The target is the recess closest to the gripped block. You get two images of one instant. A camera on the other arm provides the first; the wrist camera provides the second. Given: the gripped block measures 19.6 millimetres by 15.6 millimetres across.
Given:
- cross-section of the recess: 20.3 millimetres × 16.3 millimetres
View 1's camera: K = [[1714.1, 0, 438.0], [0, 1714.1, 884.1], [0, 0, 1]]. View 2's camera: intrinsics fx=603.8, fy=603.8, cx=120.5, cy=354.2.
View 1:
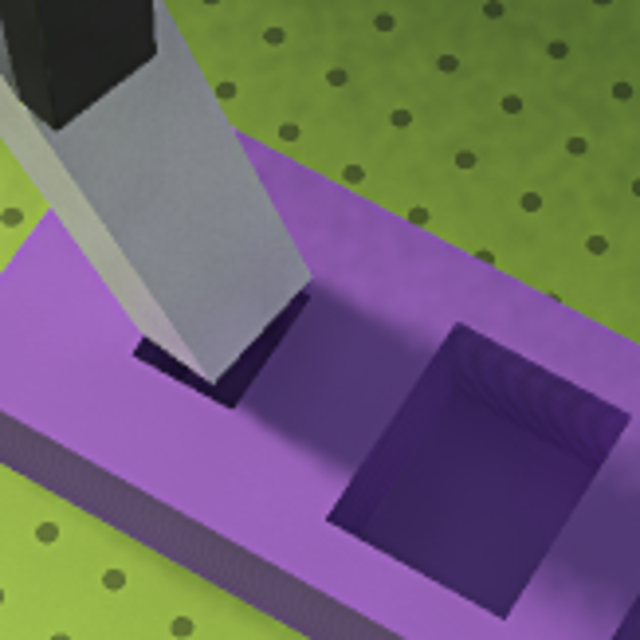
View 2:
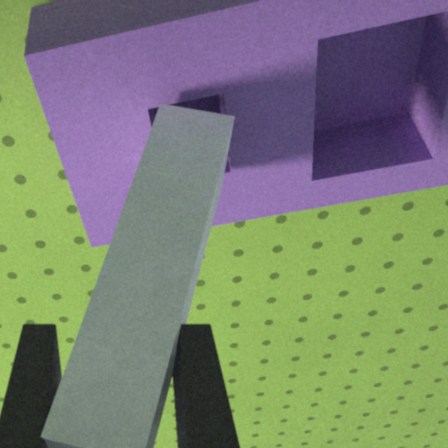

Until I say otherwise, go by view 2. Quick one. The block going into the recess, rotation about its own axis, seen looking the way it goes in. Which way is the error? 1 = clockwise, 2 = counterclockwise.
1
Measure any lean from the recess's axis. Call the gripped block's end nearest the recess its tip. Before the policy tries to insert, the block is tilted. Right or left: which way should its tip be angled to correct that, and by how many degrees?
Left, 17.6 degrees
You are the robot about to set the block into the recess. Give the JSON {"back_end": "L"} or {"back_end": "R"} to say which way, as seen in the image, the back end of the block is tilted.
{"back_end": "L"}
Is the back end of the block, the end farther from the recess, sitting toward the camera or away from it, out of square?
Away from it
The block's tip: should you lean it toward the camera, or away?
away
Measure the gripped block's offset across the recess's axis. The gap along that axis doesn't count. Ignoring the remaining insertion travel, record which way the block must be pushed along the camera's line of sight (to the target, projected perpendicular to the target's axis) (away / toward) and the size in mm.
Away, 1.2 mm
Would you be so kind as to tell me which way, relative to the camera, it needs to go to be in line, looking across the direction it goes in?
Away from the camera
